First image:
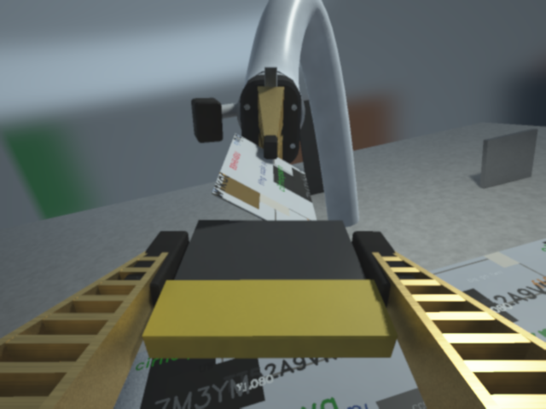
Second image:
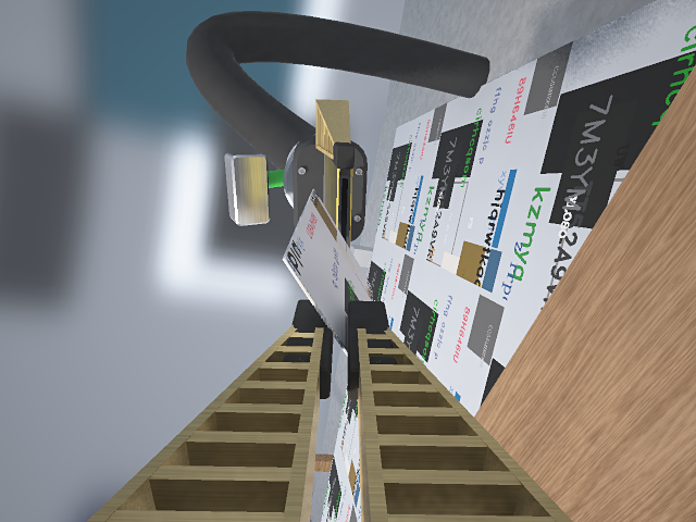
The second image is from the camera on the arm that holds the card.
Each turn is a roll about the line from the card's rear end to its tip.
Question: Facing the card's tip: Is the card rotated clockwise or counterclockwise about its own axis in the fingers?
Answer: clockwise
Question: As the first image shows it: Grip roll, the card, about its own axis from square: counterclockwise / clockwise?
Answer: clockwise
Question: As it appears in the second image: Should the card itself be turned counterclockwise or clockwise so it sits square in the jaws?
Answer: clockwise
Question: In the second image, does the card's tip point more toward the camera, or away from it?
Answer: away
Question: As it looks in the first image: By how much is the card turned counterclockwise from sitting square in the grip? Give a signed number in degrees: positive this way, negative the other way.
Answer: -31
